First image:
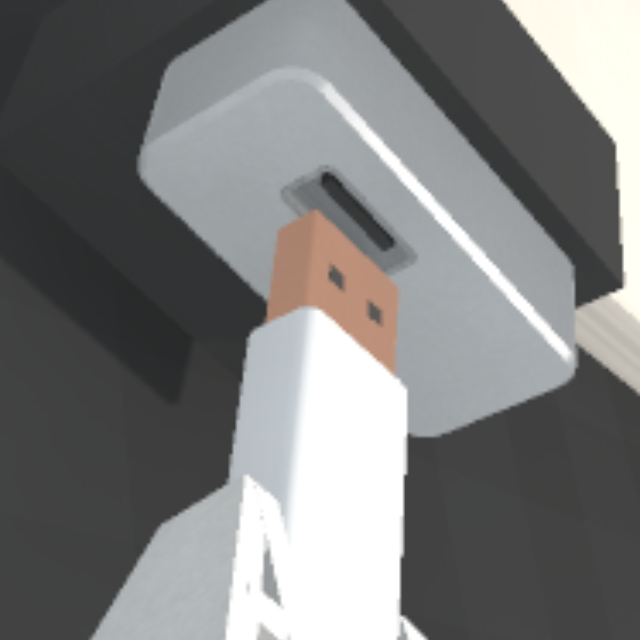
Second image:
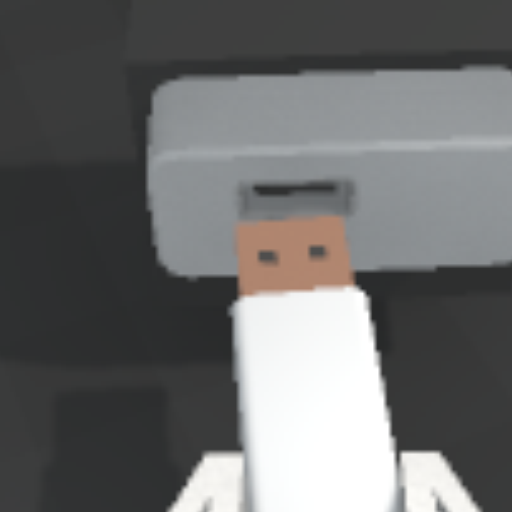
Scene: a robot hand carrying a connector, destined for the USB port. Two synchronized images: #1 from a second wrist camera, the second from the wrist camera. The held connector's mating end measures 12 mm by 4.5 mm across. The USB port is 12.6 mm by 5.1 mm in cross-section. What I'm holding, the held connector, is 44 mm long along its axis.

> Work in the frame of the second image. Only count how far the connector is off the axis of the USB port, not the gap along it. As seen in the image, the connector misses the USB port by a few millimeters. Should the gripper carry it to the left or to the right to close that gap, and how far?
To the right, 1.1 mm
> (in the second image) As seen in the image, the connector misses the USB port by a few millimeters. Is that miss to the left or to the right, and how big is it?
To the left, 1.1 mm
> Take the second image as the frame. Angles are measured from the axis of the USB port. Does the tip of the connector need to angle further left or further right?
Further right
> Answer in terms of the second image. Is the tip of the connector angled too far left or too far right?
Too far left
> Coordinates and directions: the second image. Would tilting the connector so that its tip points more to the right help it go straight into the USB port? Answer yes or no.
yes
